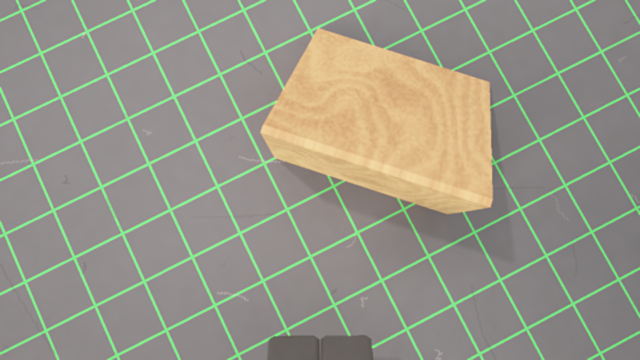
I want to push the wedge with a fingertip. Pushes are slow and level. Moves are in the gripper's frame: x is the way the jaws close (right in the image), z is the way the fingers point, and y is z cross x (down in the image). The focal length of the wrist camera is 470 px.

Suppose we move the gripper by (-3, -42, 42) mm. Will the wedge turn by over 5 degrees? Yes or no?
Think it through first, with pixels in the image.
The push goes from (319, 343) to (306, 112).
In the image, it goes mostly up.
The center of mass is at (380, 130). Projected to the push's height, it's at (385, 122).
The push's line passes left of the center of mass.
Pushing up, left of the center of mass, turns it clockwise.
Answer: Yes
